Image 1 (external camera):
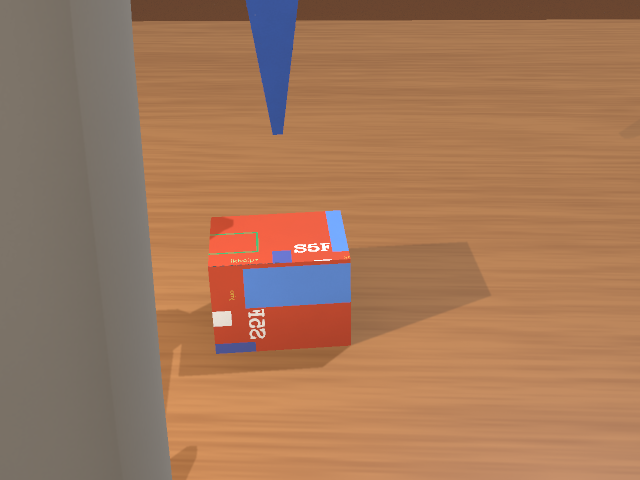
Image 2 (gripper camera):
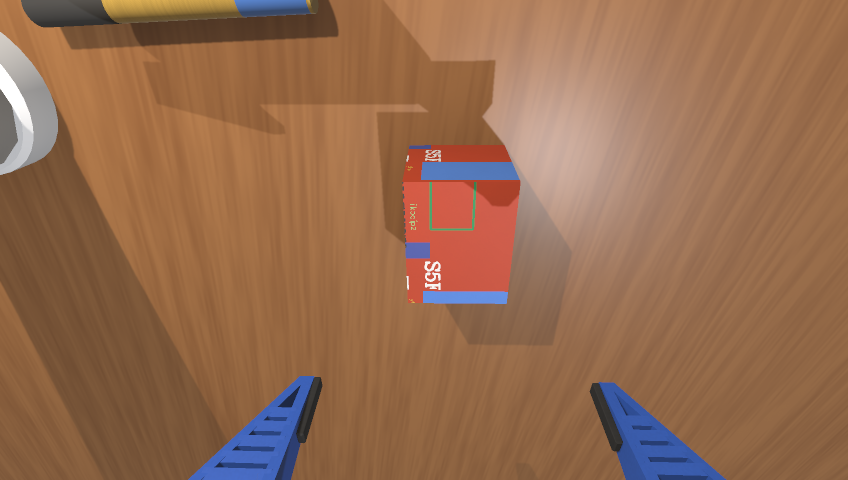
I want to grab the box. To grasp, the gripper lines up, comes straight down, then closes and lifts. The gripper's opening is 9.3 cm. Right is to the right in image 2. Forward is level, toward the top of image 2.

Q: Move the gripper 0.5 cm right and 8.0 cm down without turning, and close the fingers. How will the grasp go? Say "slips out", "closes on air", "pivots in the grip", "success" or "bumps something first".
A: closes on air
